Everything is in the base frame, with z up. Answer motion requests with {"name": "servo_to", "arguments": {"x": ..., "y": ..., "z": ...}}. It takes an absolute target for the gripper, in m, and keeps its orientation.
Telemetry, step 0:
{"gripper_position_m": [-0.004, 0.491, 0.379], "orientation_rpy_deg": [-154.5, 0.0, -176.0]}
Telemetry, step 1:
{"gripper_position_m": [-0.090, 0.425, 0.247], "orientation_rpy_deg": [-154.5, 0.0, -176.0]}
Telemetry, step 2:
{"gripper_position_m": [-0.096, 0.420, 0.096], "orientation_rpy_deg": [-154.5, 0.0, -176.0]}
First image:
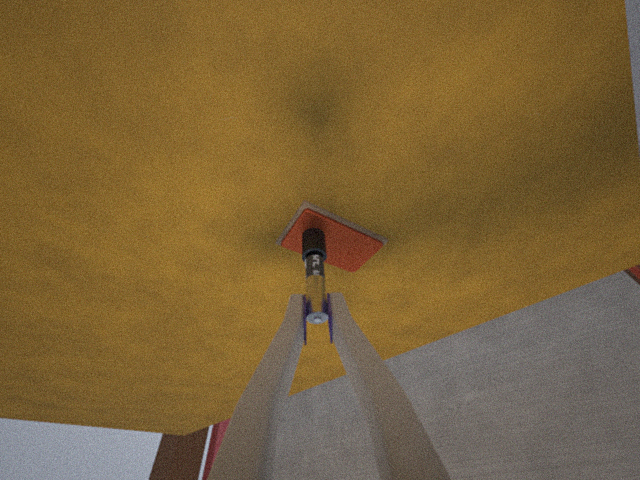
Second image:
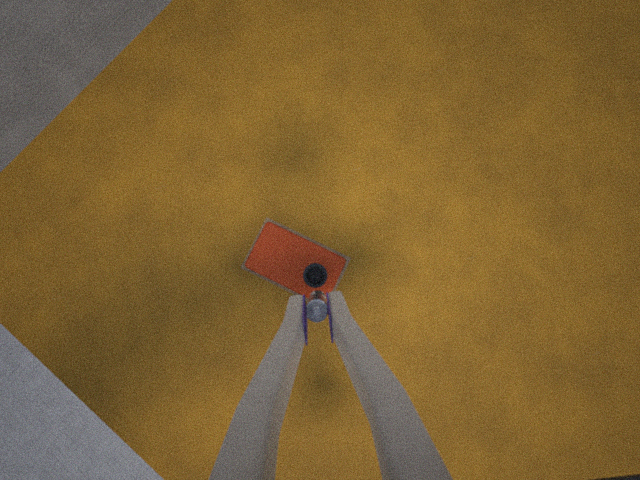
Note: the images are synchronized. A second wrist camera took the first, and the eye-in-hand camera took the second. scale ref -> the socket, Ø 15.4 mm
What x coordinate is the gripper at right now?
-0.096
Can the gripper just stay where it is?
{"name": "servo_to", "arguments": {"x": -0.096, "y": 0.420, "z": 0.096}}
